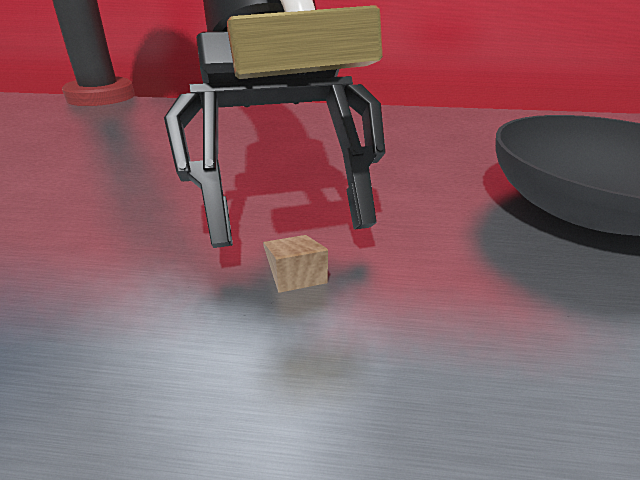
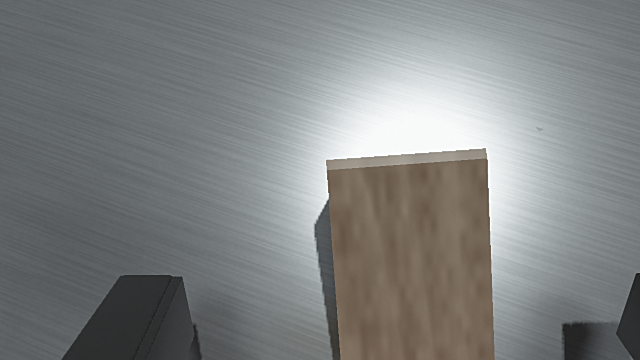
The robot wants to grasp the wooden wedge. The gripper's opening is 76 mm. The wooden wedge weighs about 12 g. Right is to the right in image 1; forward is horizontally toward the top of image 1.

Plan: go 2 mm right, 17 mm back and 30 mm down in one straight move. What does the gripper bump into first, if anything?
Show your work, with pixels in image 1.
Path of the gripper's tip: (296, 235) to (299, 290)
Height above the table: 19 mm to -11 mm
After 18 mm, a finger hits the table at (370, 254).
Answer: The table
